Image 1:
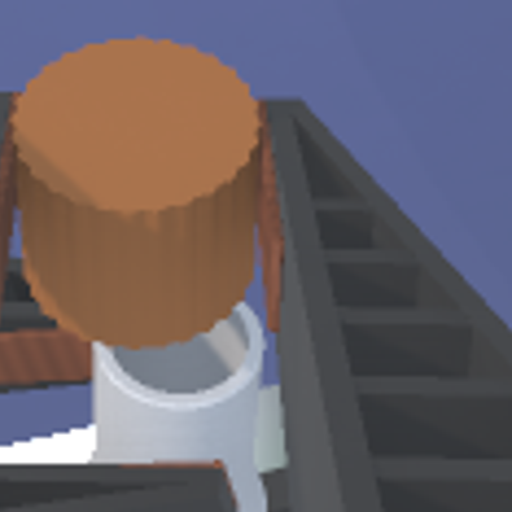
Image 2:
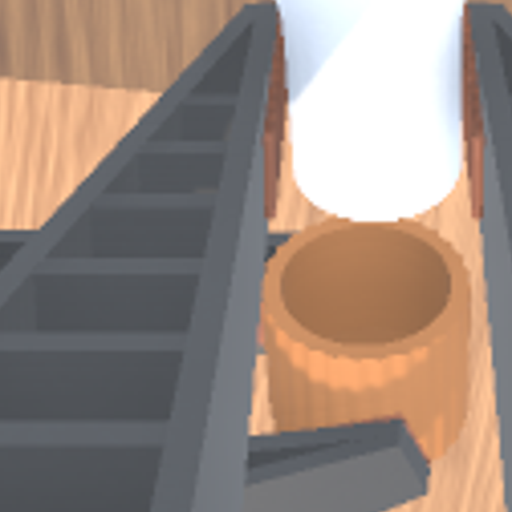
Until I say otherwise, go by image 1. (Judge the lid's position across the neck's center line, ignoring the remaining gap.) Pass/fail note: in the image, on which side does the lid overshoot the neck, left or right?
Left
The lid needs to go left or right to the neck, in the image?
Right
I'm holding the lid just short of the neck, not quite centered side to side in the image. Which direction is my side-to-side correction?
Rightward.
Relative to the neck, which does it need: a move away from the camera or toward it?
away
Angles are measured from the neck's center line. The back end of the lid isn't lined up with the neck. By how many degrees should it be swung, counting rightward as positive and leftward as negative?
+2°
